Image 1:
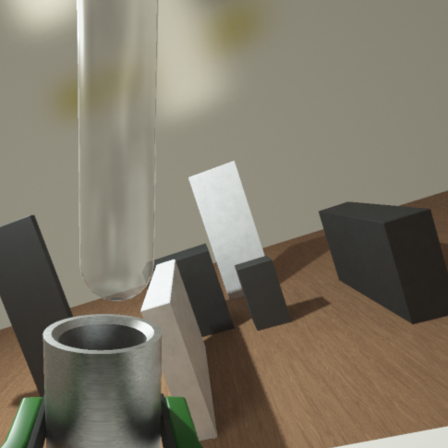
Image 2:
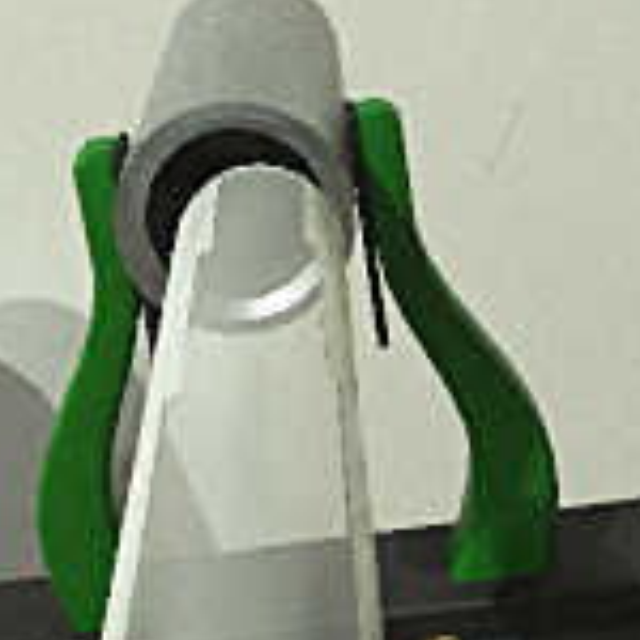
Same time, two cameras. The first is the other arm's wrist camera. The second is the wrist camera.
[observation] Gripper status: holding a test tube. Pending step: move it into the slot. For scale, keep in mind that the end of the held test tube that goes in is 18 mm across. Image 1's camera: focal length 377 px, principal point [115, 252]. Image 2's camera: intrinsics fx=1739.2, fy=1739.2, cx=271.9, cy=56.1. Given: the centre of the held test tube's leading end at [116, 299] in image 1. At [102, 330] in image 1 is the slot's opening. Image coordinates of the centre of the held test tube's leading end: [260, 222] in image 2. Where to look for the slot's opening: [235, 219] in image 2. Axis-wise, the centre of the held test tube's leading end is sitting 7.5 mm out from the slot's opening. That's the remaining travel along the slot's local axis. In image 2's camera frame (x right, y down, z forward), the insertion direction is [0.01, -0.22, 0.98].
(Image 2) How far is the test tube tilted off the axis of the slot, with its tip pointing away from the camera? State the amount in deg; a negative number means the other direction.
0.0

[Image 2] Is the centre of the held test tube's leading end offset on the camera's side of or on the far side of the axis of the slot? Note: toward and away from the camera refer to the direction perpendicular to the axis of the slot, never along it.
Camera's side

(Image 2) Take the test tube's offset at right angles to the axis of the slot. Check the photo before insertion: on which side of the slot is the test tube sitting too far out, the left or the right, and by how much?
The right, 2.9 mm
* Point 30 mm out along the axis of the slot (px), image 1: [101, 206]
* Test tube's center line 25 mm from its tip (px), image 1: [117, 196]
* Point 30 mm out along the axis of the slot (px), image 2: [224, 313]
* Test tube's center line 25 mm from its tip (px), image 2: [257, 302]
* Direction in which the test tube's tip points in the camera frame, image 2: [0.01, -0.22, 0.98]
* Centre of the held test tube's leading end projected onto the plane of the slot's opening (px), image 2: [261, 202]
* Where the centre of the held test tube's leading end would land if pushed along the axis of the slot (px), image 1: [116, 328]

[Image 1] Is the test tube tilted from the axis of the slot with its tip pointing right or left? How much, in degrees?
0.4 degrees left
